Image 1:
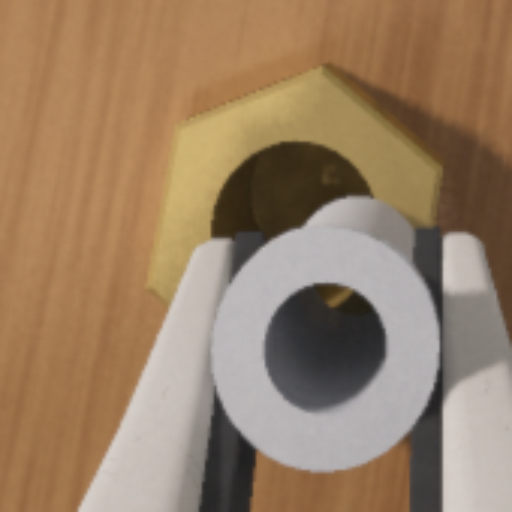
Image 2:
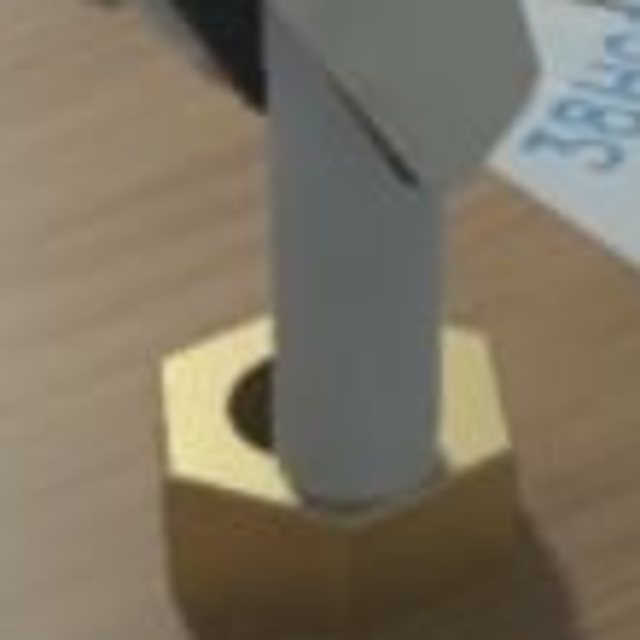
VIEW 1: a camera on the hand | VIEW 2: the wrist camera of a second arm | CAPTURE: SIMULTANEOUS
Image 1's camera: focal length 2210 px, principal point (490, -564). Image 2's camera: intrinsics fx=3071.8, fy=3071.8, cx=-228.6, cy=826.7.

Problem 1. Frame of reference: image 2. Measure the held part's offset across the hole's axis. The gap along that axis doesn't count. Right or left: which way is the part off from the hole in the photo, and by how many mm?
Right, 1.3 mm
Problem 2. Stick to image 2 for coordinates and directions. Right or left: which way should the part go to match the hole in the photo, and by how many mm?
Left, 1.3 mm
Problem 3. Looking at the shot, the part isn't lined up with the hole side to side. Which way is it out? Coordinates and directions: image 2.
Right
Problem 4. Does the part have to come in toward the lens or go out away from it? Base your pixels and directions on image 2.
out
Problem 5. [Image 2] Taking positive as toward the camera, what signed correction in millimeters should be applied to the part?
-4.2 mm
